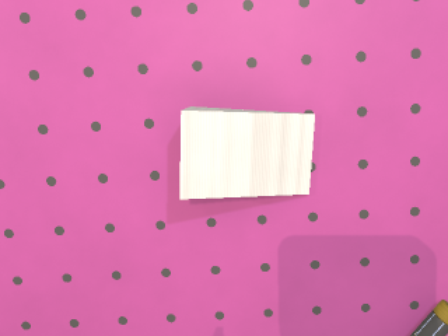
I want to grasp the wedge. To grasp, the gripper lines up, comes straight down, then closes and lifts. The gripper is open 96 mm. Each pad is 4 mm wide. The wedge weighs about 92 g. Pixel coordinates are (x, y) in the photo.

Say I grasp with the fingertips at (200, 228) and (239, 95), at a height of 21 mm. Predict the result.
It's held firmly, and lifts cleanly.
